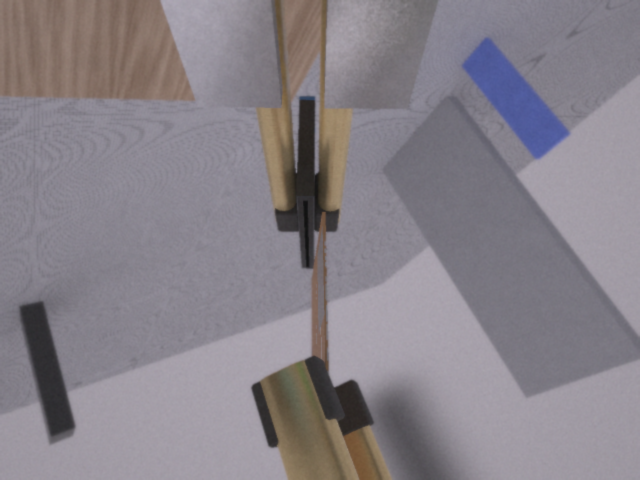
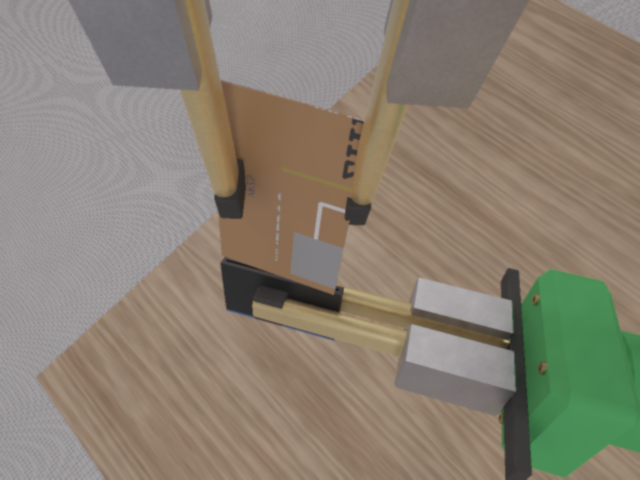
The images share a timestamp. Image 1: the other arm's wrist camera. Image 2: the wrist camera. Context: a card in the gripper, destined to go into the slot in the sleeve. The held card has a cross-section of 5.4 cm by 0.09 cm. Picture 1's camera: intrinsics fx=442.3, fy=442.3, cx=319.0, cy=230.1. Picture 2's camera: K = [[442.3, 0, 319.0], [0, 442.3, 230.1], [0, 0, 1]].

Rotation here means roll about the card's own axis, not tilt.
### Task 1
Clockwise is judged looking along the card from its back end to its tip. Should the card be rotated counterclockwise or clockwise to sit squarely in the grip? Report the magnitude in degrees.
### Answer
counterclockwise, 19°
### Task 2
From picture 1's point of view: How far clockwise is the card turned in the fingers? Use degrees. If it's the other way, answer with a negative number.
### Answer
19
